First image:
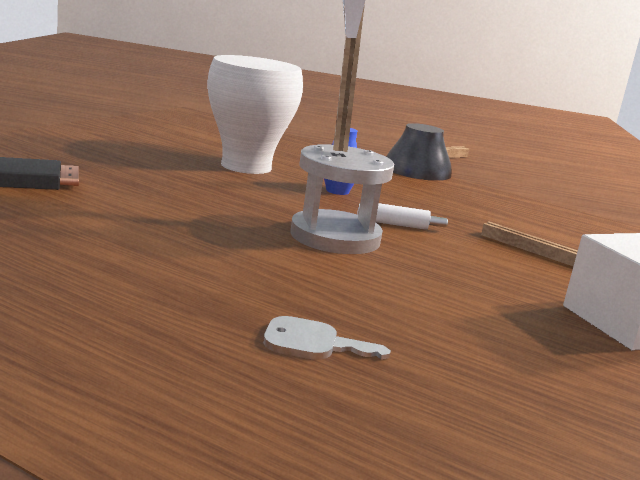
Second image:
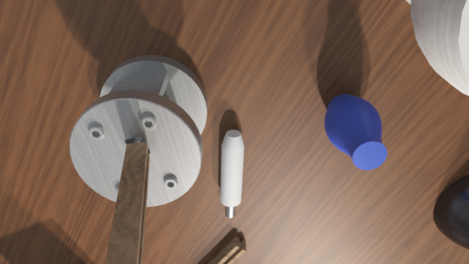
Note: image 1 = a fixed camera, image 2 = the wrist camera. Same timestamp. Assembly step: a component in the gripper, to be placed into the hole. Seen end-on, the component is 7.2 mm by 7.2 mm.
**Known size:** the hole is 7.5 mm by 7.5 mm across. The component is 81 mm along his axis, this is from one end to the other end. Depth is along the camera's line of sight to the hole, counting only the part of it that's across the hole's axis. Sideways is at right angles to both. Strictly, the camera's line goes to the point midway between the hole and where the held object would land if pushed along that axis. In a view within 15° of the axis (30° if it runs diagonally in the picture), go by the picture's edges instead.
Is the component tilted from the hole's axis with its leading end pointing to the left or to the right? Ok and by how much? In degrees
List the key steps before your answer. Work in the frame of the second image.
Leading end at x=138, y=151
50 mm back along its center line: x=125, y=256
If it were straight, that would be at x=95, y=262
The difference has a component of 25.2 px to the right
At about 4.11 px/mm, that's 25.2 / 4.11 = 6.1 mm
Its back end leans asin(6.1 / 50) = 7° that way, so its leading end points to the left
=> Left, 7°
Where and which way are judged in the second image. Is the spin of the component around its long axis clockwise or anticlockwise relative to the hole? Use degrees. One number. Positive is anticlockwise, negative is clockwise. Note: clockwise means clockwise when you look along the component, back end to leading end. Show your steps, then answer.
Across its leading end, its midline runs from x=128, y=152 to x=148, y=150
Matched to the hole, that would run from x=128, y=153 to x=148, y=148
So it's rolled about 10° clockwise
=> -10
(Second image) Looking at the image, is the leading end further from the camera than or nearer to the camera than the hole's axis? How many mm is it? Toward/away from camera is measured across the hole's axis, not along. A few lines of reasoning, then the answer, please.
The second image: leading end at x=138, y=151, hole at x=137, y=146
The first image: leading end at x=340, y=150, hole at x=338, y=154
Let g be the gap along the axis, d the offset away from the second image's camera, and s the offset to the right in the second image
s ≈ 0.9 mm
In the second image it looks 1.5 mm out along the axis: 0.58 g + 0.82 d = 1.5
In the first image it looks 2.2 mm out along the axis: 0.97 g - 0.08 d + 0.21 s = 2.2
Solving: g = 2.1 mm, d = 0.3 mm
=> Further, 0.3 mm
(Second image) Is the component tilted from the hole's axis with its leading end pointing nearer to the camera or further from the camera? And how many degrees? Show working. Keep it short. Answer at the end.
Leading end at x=138, y=151
50 mm back along its center line: x=125, y=256
If it were straight, that would be at x=95, y=262
The difference has a component of 12.1 px nearer to the camera
At about 2.76 px/mm, that's 12.1 / 2.76 = 4.4 mm
Its back end leans asin(4.4 / 50) = 5° that way, so its leading end points further from the camera
=> Further, 5°
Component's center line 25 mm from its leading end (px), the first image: x=345, y=102
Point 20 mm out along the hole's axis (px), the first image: x=343, y=116
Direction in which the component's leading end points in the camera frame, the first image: [-0.11, 0.97, 0.20]
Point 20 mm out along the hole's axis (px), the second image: x=124, y=180
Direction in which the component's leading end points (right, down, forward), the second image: [-0.15, -0.48, 0.87]
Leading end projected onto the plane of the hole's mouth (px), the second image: x=139, y=148
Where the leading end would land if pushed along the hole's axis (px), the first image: x=339, y=154
